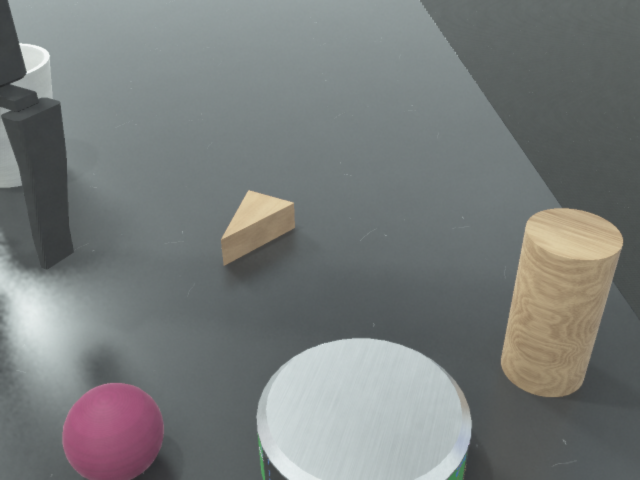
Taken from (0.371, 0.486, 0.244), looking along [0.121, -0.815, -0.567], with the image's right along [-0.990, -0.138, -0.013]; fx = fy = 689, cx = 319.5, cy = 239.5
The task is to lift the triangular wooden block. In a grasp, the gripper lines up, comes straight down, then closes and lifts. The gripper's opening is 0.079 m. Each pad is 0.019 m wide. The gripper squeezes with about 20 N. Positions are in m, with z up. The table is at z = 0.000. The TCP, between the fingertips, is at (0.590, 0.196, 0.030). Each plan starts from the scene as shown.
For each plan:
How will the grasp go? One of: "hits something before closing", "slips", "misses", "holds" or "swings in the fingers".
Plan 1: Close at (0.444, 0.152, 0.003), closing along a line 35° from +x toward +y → holds
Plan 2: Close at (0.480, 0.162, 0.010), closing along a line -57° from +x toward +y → holds
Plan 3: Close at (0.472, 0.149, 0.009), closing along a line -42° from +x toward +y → holds
